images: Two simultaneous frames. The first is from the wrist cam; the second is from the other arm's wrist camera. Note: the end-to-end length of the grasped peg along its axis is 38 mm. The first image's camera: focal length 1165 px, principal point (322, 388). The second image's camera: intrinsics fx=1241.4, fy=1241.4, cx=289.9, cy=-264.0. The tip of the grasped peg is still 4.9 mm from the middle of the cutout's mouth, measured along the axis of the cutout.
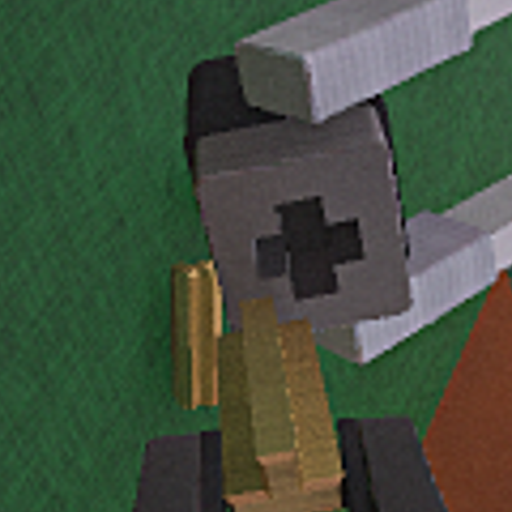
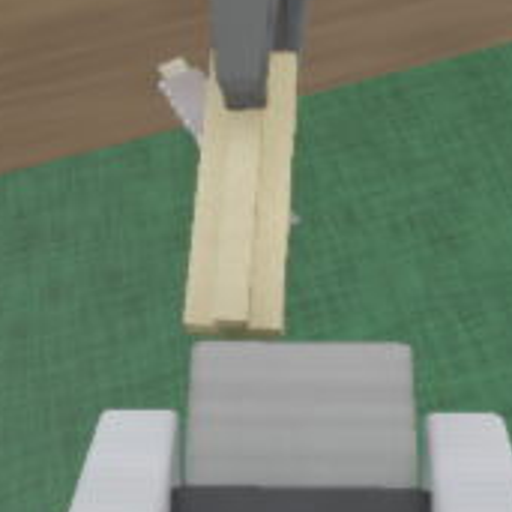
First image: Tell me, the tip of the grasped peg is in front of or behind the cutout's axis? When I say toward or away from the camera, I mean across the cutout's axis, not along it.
behind
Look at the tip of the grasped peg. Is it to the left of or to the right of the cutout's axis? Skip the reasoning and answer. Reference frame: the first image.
left
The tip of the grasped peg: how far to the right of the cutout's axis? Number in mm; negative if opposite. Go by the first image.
-6.9
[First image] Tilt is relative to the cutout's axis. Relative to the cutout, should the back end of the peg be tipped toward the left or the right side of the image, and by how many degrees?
Toward the left side, 2 degrees
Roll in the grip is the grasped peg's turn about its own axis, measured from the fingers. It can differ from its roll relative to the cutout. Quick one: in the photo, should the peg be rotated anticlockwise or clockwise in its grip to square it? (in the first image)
It should be rotated clockwise in its grip.
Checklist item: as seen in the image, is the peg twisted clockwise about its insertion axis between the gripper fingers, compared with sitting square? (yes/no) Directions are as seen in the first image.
No
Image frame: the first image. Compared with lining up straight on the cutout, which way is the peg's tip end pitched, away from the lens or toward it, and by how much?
Away from the lens, 3°
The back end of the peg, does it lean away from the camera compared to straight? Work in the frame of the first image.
No
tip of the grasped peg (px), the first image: (264, 338)
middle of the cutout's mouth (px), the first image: (307, 249)
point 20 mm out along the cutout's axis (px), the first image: (319, 326)
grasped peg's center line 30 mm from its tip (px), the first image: (282, 464)
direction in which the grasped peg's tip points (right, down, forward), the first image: [-0.11, -0.50, 0.86]
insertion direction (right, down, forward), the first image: [-0.08, -0.54, 0.83]
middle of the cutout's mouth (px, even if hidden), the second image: (302, 365)
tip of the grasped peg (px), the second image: (232, 336)
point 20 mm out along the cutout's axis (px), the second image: (302, 197)
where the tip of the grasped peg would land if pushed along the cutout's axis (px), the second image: (231, 378)
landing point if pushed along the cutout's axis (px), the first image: (263, 319)
